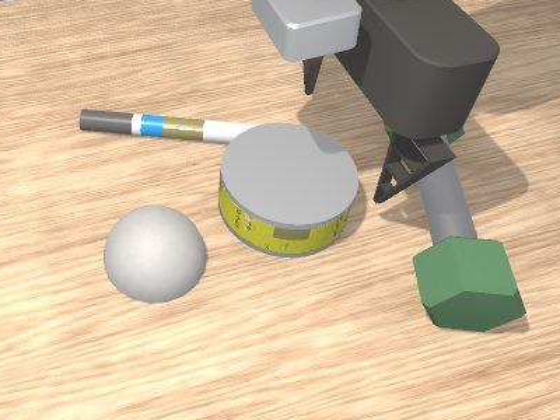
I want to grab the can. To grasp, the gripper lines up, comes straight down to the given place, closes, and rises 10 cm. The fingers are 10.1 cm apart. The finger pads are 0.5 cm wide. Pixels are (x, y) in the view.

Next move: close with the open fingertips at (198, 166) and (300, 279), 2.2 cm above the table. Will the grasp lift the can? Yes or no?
No
